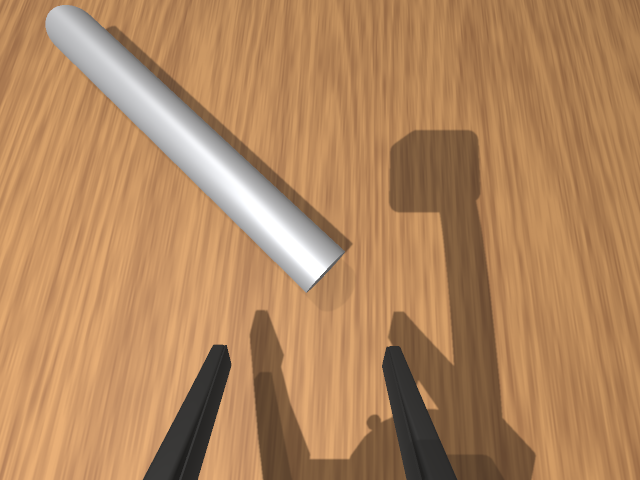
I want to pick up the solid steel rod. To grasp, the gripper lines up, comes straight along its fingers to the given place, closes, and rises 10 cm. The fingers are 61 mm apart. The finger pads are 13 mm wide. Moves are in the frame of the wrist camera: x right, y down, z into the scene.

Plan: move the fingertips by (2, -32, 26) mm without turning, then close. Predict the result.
It slips out as the fingers close.

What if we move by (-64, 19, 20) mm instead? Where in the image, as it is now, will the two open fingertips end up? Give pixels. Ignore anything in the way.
(107, 378) and (238, 378)

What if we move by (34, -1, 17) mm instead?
(315, 336) and (448, 338)

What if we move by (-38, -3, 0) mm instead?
(132, 347) and (287, 348)
